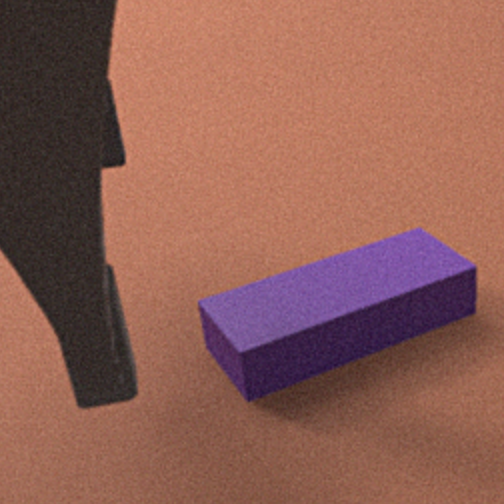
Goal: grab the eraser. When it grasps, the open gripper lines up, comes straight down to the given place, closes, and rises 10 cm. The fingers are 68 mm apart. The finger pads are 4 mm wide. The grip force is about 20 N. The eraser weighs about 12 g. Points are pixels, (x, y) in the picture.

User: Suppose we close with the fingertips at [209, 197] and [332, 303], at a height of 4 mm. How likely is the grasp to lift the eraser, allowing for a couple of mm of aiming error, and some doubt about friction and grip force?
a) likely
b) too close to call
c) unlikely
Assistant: c
